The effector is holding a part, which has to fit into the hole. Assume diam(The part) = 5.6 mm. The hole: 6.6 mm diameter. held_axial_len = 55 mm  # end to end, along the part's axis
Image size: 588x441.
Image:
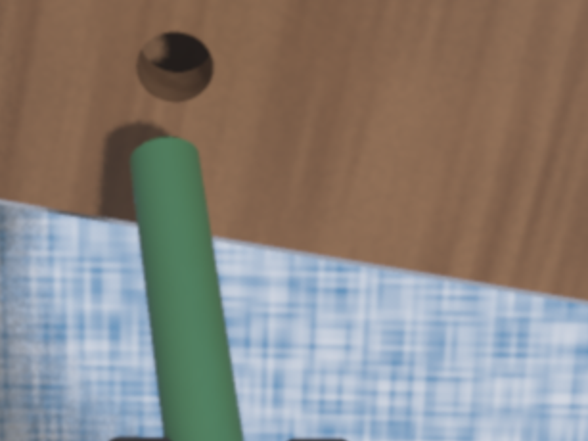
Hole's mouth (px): [175, 67]
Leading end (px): [163, 150]
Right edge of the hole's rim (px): [213, 70]
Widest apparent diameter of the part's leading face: 51 px
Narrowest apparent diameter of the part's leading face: 30 px
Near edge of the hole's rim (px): [178, 31]
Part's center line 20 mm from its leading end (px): [195, 380]
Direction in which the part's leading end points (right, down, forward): [-0.14, -0.70, 0.69]
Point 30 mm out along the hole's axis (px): [159, 256]
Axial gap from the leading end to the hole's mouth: 9.5 mm
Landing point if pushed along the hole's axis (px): [167, 97]

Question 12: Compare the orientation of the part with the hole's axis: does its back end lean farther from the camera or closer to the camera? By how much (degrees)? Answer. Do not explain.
Farther, 26 degrees

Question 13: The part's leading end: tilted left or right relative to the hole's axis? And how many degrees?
Left, 11 degrees

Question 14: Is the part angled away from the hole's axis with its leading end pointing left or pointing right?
Left

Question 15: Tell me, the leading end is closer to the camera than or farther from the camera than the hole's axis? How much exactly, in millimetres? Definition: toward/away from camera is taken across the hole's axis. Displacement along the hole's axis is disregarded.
Farther, 2.9 mm
